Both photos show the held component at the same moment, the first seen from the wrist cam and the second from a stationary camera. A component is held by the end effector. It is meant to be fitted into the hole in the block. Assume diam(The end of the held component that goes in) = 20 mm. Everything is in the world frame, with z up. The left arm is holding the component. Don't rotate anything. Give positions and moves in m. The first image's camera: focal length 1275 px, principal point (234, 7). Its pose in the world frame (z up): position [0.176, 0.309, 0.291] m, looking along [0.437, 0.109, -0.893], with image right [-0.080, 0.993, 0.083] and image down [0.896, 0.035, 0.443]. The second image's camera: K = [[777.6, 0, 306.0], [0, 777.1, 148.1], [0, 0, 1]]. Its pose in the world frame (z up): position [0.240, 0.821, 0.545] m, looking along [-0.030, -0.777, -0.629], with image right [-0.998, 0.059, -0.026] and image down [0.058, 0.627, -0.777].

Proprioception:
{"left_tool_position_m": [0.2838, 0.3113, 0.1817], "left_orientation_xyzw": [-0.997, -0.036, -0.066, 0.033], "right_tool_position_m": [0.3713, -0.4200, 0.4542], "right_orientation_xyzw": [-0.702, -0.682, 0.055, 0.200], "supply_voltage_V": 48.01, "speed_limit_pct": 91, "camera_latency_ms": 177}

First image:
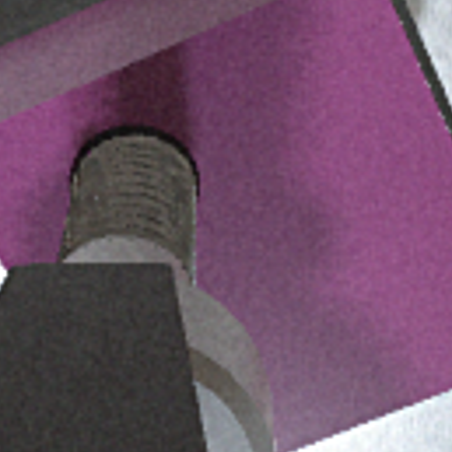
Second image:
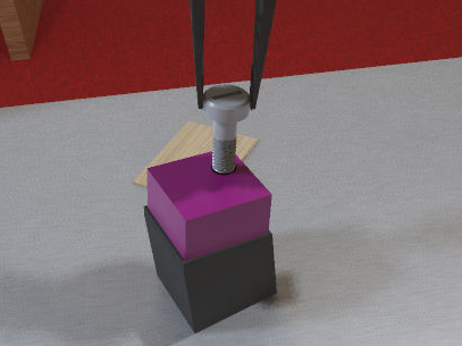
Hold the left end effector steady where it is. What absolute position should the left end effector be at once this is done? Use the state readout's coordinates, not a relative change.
[0.2838, 0.3113, 0.1817]
